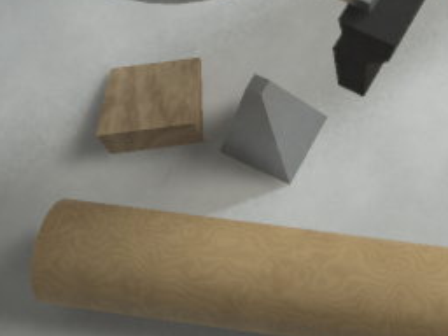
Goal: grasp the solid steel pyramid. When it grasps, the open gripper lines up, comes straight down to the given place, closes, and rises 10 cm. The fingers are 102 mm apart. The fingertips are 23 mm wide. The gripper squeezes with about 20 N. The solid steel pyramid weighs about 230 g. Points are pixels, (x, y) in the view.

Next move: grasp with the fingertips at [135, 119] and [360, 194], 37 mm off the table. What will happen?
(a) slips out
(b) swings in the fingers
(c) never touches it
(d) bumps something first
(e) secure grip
c
